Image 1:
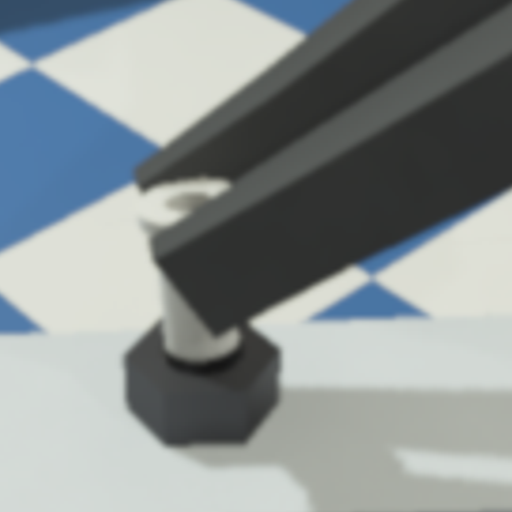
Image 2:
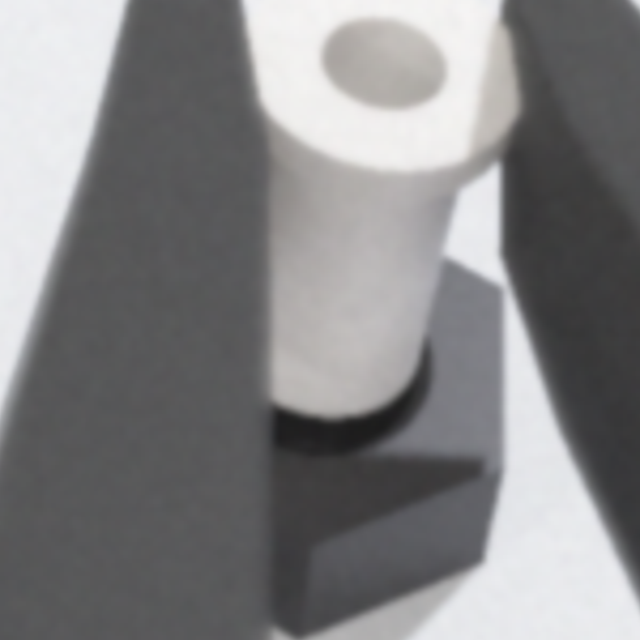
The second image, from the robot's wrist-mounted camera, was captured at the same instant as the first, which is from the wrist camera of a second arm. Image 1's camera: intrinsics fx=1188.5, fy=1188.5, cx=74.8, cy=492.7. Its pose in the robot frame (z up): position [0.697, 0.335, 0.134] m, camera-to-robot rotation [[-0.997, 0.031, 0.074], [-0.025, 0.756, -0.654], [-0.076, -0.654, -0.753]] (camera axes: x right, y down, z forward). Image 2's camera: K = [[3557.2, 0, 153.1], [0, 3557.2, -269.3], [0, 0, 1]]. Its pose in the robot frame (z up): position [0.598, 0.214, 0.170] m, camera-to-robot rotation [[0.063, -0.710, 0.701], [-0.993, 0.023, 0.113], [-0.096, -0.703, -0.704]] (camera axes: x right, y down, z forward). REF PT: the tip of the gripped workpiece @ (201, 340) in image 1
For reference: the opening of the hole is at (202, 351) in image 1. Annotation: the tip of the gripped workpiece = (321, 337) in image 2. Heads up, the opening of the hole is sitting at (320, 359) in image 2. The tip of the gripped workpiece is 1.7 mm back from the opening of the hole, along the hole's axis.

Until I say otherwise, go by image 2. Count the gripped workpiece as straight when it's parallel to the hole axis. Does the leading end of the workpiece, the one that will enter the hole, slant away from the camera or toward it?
toward
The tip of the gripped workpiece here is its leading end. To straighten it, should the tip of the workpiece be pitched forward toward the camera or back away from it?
The tip should be pitched back away from the camera.
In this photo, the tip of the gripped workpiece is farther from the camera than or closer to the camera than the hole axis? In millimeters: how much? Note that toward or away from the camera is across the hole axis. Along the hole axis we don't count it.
0.0 mm
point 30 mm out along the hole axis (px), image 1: (201, 117)
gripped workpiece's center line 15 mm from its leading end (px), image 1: (190, 227)
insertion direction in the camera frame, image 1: [0.07, 0.76, 0.65]
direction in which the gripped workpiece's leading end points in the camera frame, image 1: [0.15, 0.79, 0.60]
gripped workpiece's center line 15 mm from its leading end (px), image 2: (372, 113)
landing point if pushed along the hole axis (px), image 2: (318, 359)
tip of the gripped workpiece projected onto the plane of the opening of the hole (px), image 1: (202, 352)
